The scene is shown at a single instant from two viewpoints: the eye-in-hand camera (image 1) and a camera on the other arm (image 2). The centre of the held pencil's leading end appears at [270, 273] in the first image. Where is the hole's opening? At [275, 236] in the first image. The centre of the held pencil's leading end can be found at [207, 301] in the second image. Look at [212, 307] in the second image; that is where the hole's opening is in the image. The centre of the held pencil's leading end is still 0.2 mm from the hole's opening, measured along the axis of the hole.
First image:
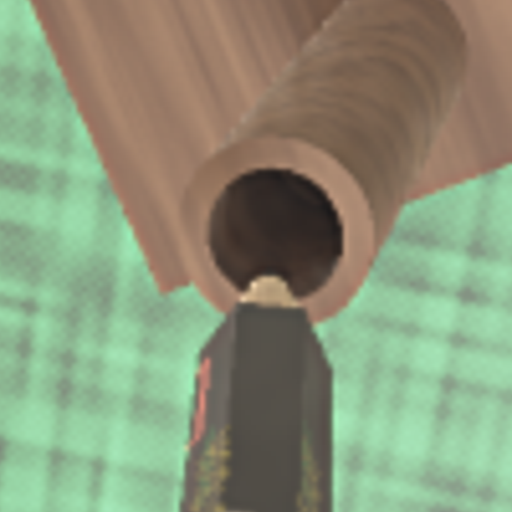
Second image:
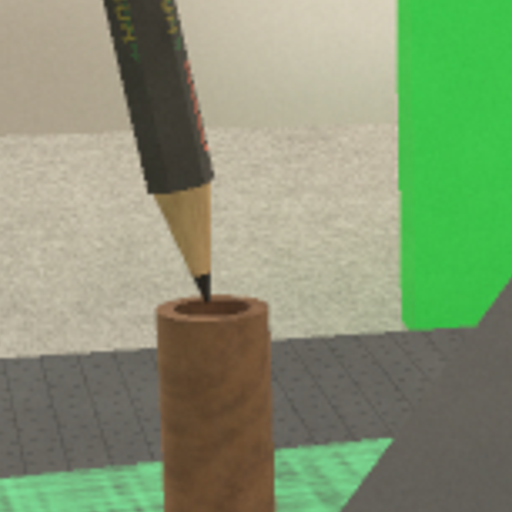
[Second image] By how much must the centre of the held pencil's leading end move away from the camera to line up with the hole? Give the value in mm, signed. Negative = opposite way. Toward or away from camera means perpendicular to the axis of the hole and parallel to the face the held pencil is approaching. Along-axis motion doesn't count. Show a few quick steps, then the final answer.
The second image: leading end at [207, 301], hole at [212, 307]
The first image: leading end at [270, 273], hole at [275, 236]
Let g be the gap along the axis, d the offset away from the second image's camera, and s the offset to the right in the second image
s ≈ -0.7 mm
In the second image it looks 0.9 mm out along the axis: 0.97 g + 0.23 d = 0.9
In the first image it looks 2.7 mm out along the axis: 0.32 g + 0.92 d + 0.21 s = 2.7
Solving: g = 0.2 mm, d = 3.0 mm
Answer: -3.0
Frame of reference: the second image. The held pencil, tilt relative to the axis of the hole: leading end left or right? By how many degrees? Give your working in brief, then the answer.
Leading end at [207, 301]
30 mm back along its center line: [162, 100]
If it were straight, that would be at [200, 96]
The difference has a component of 38.5 px left
At about 7.3 px/mm, that's 38.5 / 7.3 = 5.3 mm
Its rear end leans asin(5.3 / 30) = 10° that way, so its leading end points right
Answer: right, 10 degrees
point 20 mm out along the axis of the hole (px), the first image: [224, 311]
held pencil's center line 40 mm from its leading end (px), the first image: [257, 494]
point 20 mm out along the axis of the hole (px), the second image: [208, 171]
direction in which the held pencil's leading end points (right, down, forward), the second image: [0.15, 0.96, 0.25]
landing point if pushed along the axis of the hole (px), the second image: [207, 303]
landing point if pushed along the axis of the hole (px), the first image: [270, 272]
